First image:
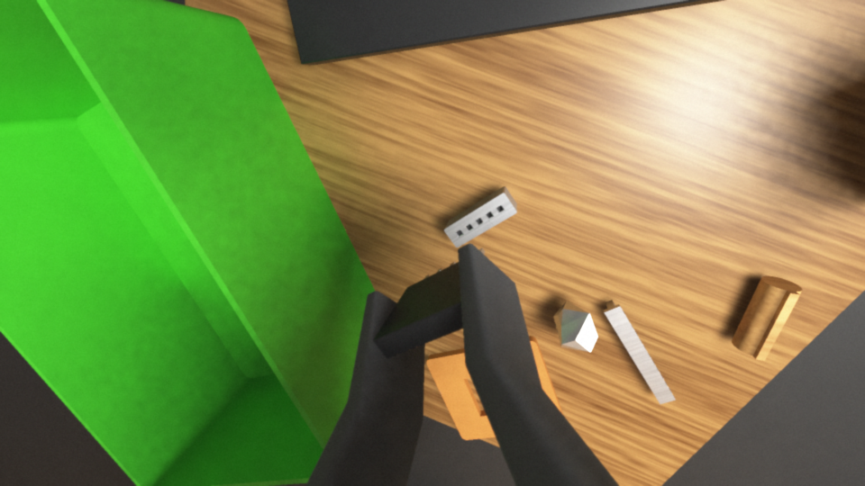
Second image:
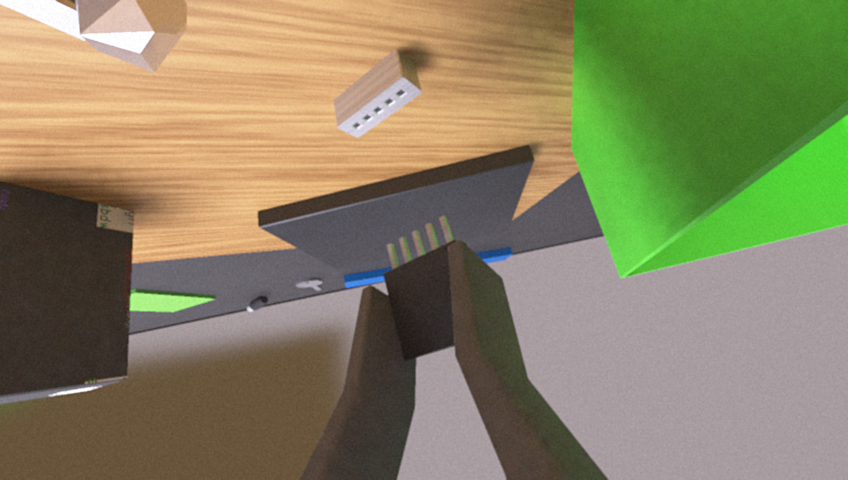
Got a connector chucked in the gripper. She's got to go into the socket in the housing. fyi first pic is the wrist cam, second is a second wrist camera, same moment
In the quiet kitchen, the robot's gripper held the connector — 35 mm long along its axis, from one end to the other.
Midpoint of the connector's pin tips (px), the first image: (454,264)
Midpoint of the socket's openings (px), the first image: (479,221)
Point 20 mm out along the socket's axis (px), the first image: (474,239)
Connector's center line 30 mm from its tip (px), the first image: (426,321)
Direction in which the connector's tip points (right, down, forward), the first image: [0.27, -0.41, 0.87]
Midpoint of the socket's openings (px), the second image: (378,110)
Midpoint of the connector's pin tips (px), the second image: (415,231)
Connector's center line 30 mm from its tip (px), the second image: (443,330)
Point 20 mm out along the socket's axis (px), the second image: (388,162)
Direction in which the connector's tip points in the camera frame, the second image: [-0.27, -0.91, 0.31]
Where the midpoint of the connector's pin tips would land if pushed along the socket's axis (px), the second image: (389,110)
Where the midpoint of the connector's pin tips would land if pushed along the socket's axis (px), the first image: (470,218)
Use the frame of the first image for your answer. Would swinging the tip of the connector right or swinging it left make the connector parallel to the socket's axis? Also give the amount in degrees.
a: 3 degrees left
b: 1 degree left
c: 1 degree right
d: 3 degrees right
a
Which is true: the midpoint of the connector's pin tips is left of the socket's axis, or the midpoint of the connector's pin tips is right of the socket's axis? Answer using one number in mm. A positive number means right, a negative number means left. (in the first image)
-3.9
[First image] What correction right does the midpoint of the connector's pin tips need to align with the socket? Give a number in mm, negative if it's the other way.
+3.9
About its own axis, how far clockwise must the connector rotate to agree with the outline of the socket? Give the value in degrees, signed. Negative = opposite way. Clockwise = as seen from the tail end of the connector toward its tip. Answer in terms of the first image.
-2
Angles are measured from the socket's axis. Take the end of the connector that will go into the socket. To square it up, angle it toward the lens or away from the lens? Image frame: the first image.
Away from the lens
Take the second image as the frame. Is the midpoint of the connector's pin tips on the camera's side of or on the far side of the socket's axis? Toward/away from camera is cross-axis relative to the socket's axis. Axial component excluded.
Far side
